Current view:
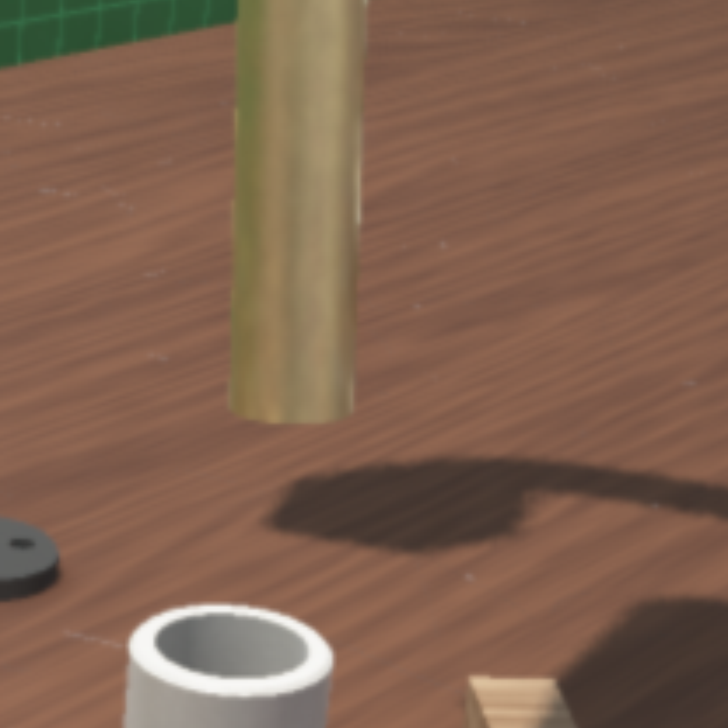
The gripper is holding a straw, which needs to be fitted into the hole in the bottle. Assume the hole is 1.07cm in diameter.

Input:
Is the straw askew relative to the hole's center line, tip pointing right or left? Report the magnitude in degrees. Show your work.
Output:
Tip at (291, 409)
20 mm back along its center line: (298, 147)
If it were straight, that would be at (314, 154)
The difference has a component of 17.0 px left
At about 13.54 px/mm, that's 17.0 / 13.54 = 1.3 mm
Its top leans asin(1.3 / 20) = 4° that way, so its tip points right
Answer: 4° right
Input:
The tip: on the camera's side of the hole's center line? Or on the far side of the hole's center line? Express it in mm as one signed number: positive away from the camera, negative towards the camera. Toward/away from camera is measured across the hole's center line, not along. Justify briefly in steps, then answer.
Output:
Tip at (291, 409), hole at (232, 645)
Gap along the axis ≈ 7.5 mm
Pushed straight in, it lands at (283, 500)
Its miss has a component of 148.2 px away from the camera
Scale that way ≈ 5.42 px/mm
Offset = 148.2 / 5.42 = 27.3 mm
Answer: +27.3
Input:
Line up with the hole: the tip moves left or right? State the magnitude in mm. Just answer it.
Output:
2.8 mm left
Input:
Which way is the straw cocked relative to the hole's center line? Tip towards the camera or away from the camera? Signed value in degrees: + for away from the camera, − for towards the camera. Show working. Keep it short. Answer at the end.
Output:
If it were straight, the straw would be seen about 70° from end-on
It's seen about 76° from end-on
Its top leans 76 - 70 = 6° away from the camera, so its tip points towards the camera
Answer: -6
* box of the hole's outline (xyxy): [153, 612, 310, 679]
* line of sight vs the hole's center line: 65°
